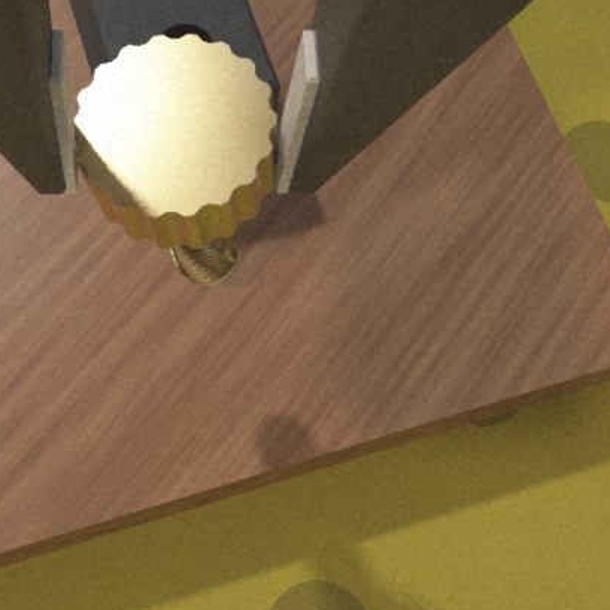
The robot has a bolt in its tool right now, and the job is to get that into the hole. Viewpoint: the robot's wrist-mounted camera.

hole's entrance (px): (185, 48)
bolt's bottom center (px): (206, 256)
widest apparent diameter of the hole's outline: 58 px
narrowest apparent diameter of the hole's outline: 49 px
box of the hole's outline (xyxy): [156, 23, 214, 73]
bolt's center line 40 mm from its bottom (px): (176, 136)
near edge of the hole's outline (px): (182, 73)
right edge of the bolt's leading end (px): (237, 258)
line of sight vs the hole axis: 32 degrees
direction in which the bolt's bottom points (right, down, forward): [0.10, 0.42, 0.90]
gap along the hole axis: 6.7 mm
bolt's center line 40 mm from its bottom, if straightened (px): (224, 136)
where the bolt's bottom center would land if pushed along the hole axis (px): (204, 271)
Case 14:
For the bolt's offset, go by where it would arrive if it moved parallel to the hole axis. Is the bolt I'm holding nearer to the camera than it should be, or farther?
It's nearer than it should be.
